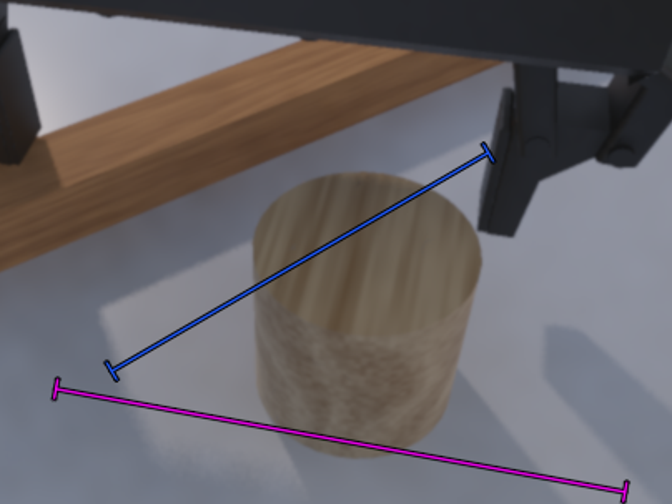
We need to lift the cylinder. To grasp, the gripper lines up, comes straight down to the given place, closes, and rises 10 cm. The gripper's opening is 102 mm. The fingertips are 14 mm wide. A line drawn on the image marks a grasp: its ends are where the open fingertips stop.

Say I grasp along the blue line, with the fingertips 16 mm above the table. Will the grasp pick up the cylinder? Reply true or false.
false
